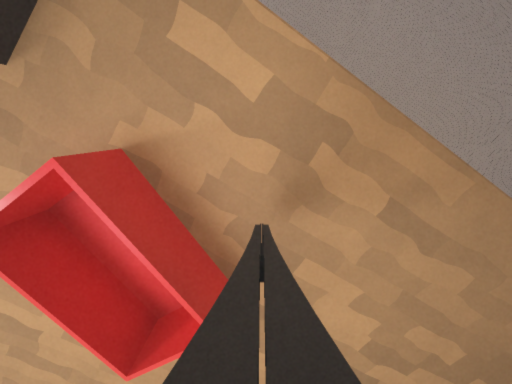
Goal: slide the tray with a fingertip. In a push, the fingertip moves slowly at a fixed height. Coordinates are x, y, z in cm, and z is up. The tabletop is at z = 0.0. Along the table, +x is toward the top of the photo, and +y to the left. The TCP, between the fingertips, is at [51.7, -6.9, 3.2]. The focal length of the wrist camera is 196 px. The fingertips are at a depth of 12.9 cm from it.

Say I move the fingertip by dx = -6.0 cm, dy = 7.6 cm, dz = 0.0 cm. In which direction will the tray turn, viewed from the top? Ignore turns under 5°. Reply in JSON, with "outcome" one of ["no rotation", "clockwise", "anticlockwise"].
{"outcome": "clockwise"}

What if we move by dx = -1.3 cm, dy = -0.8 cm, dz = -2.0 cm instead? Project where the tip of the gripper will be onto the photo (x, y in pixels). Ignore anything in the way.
[271, 236]
